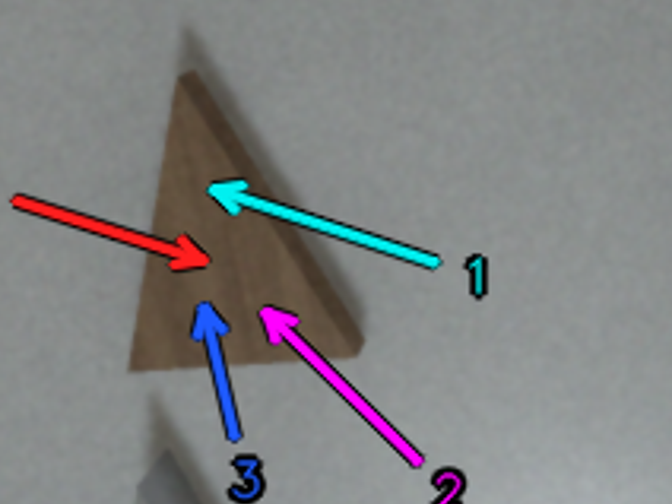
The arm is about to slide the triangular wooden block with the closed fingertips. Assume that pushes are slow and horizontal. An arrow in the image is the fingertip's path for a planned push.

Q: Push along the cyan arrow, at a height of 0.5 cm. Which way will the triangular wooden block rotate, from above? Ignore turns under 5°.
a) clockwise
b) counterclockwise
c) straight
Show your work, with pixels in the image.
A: The push goes from (434, 262) to (214, 189).
In the image, it goes mostly left.
The center of mass is at (229, 268).
The push's line passes above the center of mass.
Pushing left, above the center of mass, turns it counterclockwise.
Answer: b
